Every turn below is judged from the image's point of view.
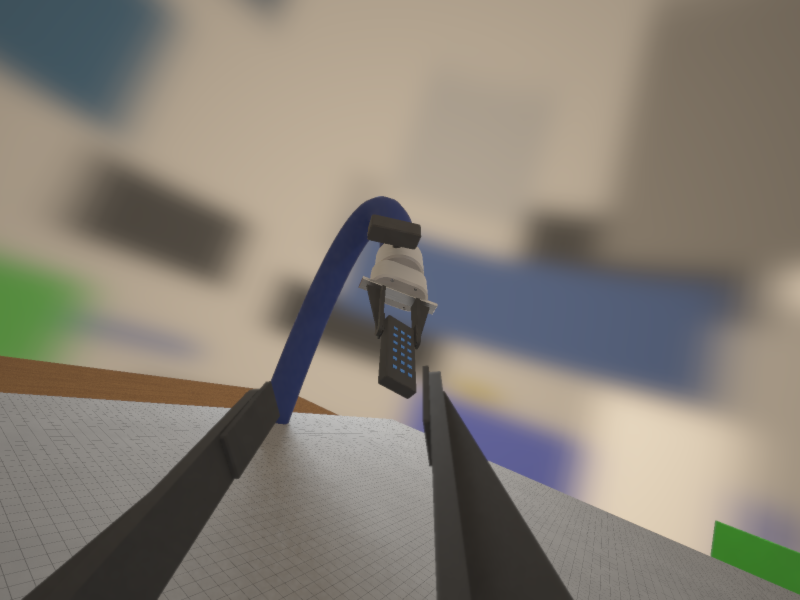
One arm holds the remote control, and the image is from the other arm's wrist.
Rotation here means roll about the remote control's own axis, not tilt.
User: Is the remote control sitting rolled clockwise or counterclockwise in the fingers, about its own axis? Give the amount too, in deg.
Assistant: clockwise, 14°
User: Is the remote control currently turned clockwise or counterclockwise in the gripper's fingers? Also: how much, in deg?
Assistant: clockwise, 14°
